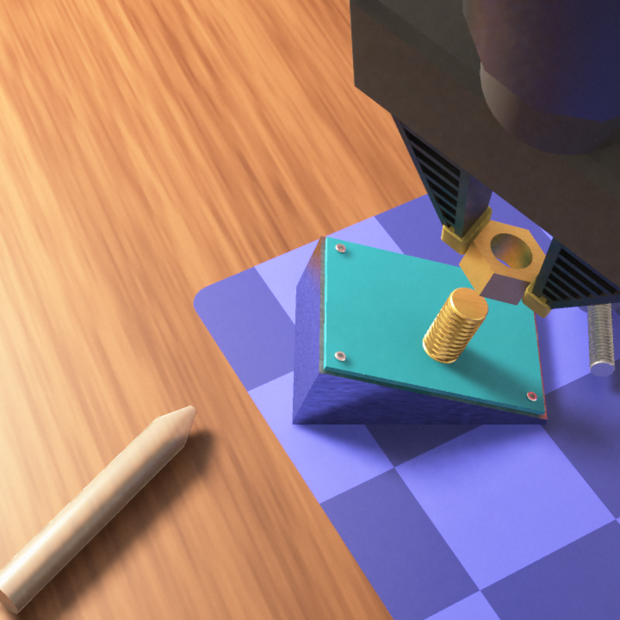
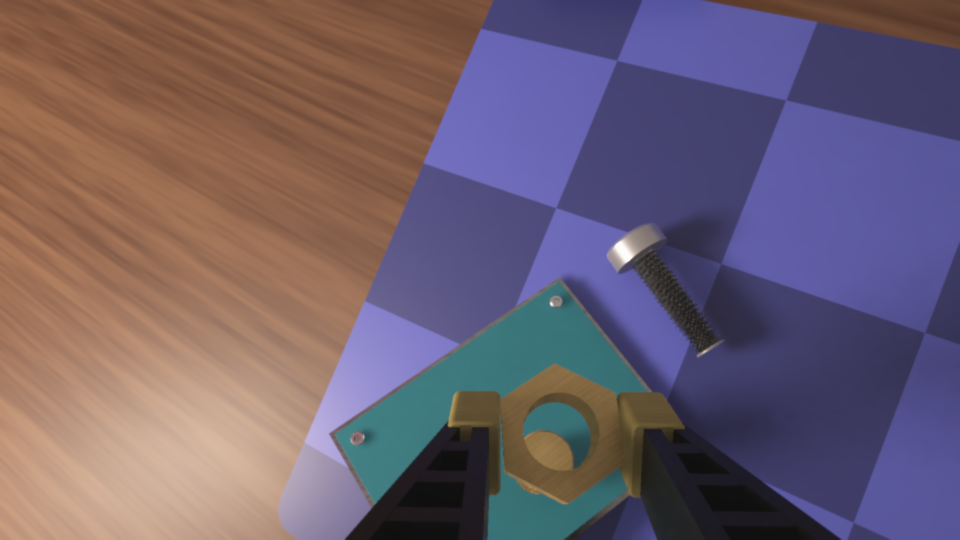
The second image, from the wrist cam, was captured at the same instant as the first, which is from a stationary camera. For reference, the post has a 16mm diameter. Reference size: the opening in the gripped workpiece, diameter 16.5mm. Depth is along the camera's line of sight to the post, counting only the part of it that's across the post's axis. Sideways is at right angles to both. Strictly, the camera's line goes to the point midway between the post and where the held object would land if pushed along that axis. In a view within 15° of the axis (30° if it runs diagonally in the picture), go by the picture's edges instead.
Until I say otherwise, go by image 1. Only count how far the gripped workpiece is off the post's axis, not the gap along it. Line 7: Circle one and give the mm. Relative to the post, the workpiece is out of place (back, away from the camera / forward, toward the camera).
Back, away from the camera, 3.9 mm

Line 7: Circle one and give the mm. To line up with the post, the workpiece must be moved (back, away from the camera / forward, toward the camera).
Forward, toward the camera, 3.9 mm

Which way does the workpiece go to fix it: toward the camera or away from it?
Toward the camera, 3.9 mm.

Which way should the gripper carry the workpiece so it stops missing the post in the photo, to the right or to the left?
It should carry it to the left.

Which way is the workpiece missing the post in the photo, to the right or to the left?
It's missing it to the right.
